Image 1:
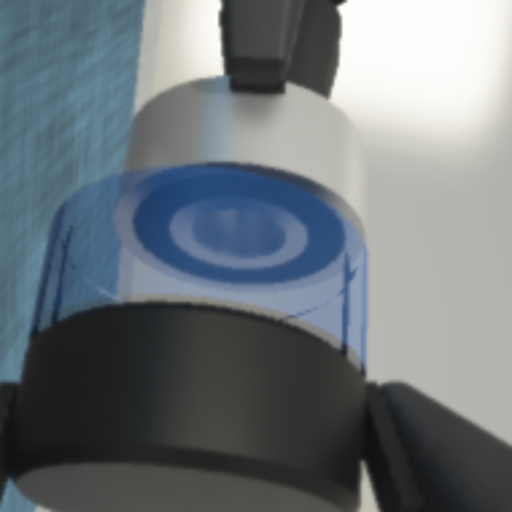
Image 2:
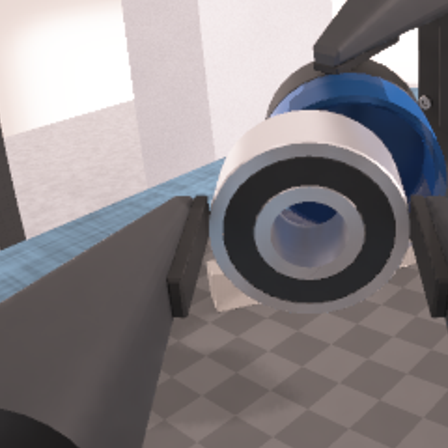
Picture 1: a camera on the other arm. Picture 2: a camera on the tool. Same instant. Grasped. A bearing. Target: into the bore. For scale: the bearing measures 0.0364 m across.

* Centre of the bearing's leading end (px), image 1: (238,235)
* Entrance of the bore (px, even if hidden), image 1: (208,257)
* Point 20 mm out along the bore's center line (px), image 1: (221,136)
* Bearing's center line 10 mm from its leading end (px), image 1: (243,178)
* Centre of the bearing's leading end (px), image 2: (309,195)
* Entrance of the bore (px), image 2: (351,187)
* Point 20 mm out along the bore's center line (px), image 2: (358,237)
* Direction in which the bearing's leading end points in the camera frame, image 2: [0.01, -0.40, 0.92]
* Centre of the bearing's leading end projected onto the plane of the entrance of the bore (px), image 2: (309,175)
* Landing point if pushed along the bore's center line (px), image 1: (233,291)

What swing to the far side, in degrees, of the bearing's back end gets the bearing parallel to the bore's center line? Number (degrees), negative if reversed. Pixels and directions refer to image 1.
0.0

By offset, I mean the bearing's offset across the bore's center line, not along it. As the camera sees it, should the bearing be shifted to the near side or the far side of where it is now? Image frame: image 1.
the near side
